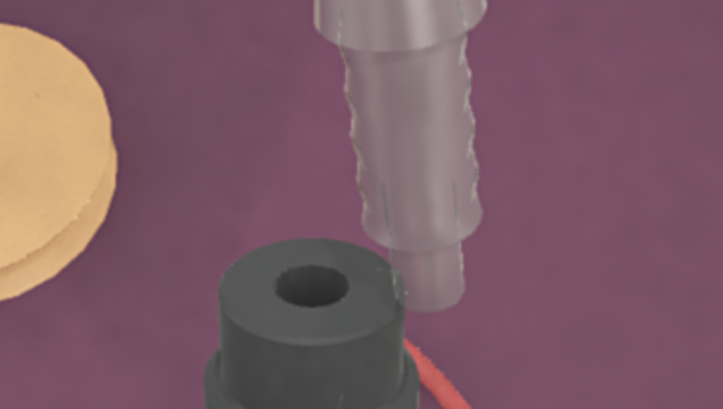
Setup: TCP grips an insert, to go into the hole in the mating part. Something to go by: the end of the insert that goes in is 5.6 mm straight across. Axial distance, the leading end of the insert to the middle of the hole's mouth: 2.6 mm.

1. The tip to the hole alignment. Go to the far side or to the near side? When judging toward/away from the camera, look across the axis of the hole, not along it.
Far side
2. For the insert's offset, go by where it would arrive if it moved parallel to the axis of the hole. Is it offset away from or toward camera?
Toward
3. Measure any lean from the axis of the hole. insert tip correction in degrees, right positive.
-7
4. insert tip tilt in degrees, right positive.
7
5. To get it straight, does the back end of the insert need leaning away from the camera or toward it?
Away from the camera
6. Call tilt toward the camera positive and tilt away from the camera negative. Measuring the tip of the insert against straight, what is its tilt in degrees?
-4°
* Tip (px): (429, 291)
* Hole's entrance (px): (311, 285)
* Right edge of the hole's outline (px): (349, 286)
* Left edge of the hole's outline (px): (274, 284)
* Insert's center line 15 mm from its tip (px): (412, 133)
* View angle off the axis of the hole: 56°
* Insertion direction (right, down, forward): [0.00, 0.90, 0.44]
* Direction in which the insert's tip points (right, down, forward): [0.13, 0.86, 0.50]
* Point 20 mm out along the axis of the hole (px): (311, 69)
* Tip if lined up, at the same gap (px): (311, 259)
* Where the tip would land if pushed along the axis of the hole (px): (428, 318)
